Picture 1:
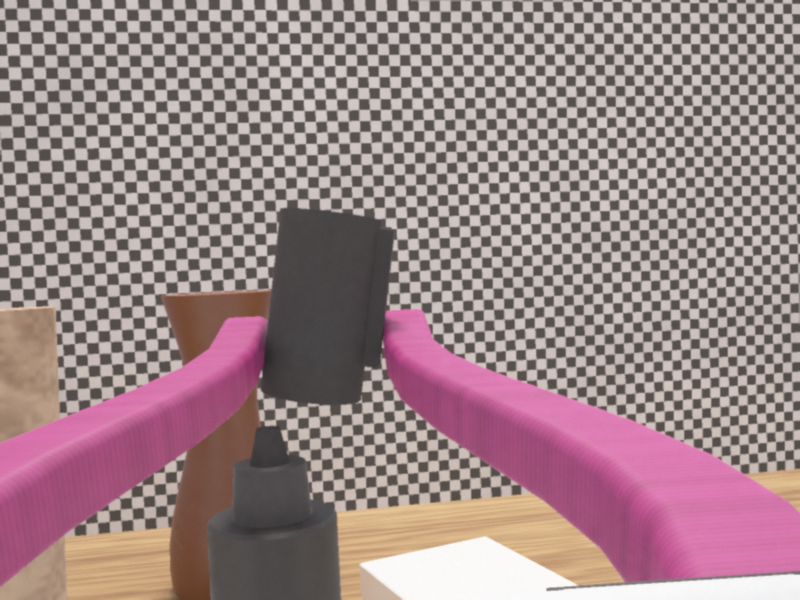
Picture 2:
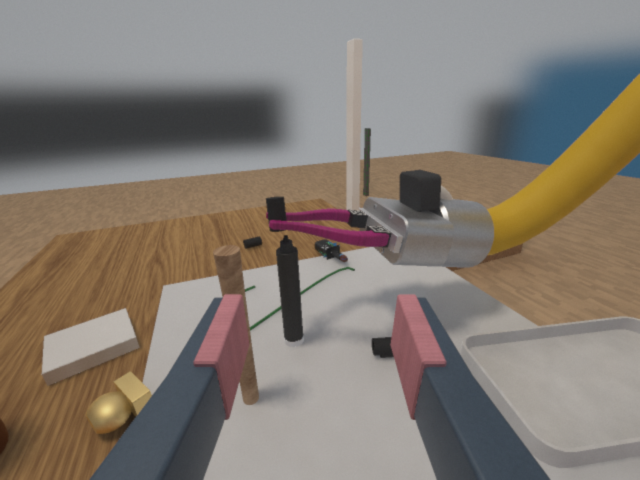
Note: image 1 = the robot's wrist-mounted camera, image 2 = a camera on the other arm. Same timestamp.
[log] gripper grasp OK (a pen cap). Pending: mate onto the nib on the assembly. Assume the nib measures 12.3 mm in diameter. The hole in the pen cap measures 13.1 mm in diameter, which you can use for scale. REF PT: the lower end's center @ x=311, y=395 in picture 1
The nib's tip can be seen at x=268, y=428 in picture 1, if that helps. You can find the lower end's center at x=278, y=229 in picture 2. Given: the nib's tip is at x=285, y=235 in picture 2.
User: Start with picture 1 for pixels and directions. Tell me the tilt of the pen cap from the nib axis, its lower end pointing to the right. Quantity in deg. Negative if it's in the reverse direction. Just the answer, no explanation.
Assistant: -9.1
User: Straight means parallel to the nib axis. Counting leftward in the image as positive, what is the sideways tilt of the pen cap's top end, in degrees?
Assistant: -9.1°
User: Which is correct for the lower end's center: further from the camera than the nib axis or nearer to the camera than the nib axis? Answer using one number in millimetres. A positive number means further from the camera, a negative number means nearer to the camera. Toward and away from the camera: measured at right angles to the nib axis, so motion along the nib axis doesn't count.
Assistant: 4.3
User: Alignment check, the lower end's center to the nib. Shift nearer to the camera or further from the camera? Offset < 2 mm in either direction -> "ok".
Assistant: Nearer
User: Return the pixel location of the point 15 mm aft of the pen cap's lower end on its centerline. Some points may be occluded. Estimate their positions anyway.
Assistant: x=321, y=303
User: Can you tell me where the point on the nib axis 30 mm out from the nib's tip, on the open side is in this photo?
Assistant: x=257, y=233
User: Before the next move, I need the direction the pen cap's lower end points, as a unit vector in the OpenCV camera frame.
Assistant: [-0.11, 0.99, 0.03]
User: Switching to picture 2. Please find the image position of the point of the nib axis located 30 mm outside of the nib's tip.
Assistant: x=283, y=203
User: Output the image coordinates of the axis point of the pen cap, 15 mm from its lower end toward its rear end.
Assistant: x=276, y=213
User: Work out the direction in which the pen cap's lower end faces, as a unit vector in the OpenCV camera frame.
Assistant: [0.08, 0.96, 0.25]
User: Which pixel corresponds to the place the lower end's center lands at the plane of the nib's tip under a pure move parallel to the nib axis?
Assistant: x=279, y=233
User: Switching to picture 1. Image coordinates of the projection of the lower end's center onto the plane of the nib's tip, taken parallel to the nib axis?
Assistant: x=312, y=419
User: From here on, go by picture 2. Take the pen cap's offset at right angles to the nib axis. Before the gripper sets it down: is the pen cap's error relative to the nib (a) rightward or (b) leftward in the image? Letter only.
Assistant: b
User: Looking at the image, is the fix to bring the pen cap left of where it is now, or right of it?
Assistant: The fix is to bring it right.
